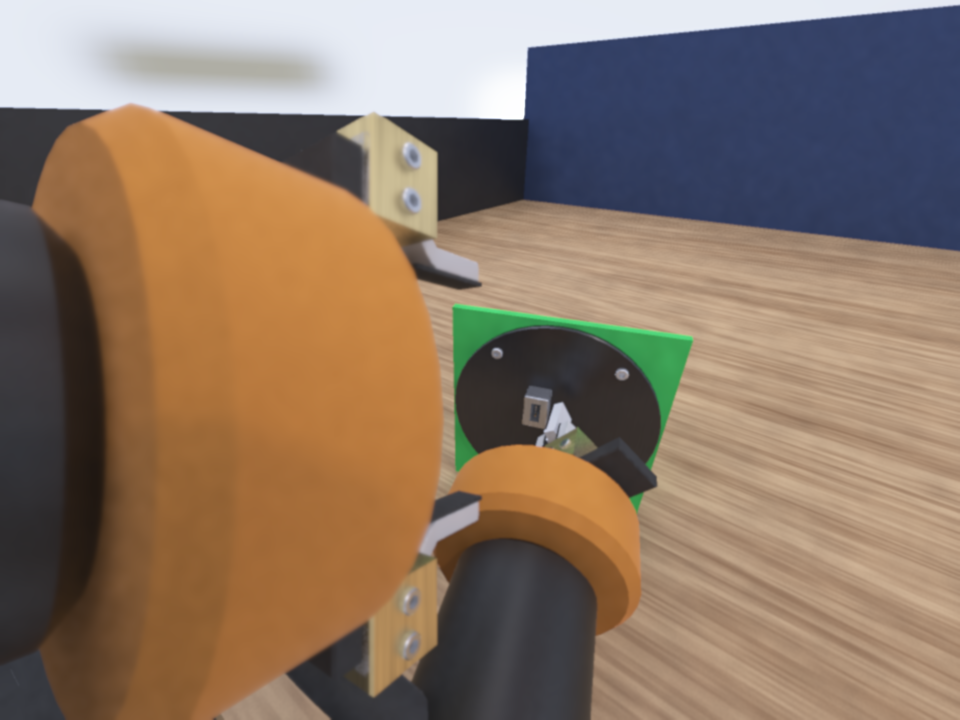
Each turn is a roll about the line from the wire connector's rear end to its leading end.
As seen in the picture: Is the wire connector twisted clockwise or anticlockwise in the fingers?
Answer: clockwise
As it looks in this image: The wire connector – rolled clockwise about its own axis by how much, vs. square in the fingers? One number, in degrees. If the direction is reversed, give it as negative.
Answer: +17
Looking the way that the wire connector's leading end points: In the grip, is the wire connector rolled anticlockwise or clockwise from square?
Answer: clockwise
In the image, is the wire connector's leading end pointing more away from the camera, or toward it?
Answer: away
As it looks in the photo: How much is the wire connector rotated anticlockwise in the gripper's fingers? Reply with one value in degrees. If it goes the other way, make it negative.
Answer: -17
